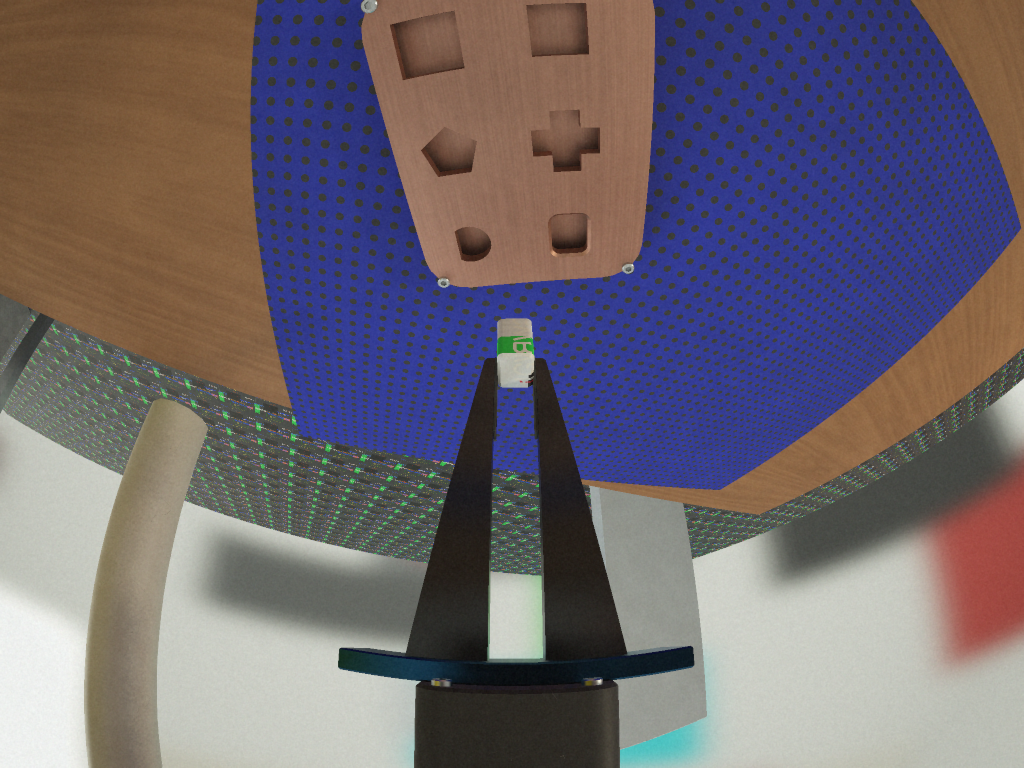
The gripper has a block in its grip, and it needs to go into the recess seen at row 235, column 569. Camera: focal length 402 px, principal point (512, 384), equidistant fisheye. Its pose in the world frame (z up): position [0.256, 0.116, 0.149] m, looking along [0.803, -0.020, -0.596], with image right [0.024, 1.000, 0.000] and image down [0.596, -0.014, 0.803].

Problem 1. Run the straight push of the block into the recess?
Not yet. Tilt the block's back end 5.8° away from the camera, pivoting on its leading end. Roll it 6.4° counterclockwise, as seen from its back end. Move the block 25.6 mm right and 16.5 mm toward the camera. Then slide it straight in.
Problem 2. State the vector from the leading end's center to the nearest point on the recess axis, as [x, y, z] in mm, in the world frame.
[-19.0, 23.8, 0.0]
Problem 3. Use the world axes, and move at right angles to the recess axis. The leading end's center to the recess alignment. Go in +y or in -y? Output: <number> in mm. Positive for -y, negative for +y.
-23.8
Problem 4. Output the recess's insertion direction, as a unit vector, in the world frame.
[0.00, 0.00, -1.00]
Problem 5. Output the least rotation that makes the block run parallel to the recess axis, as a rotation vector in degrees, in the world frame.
[1, 6, 0]
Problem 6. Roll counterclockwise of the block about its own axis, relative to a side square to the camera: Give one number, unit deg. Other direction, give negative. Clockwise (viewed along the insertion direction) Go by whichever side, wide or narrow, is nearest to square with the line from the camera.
-1.7
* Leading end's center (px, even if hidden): (514, 334)
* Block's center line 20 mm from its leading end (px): (515, 372)
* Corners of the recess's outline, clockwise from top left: (550, 217), (588, 214), (587, 253), (552, 255)
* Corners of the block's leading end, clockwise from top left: (500, 319), (528, 318), (527, 348), (500, 349)
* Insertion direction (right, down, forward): [0.00, -0.80, 0.60]
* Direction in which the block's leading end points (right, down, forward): [-0.02, -0.74, 0.68]
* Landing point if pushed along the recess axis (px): (514, 271)
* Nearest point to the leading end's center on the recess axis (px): (581, 296)
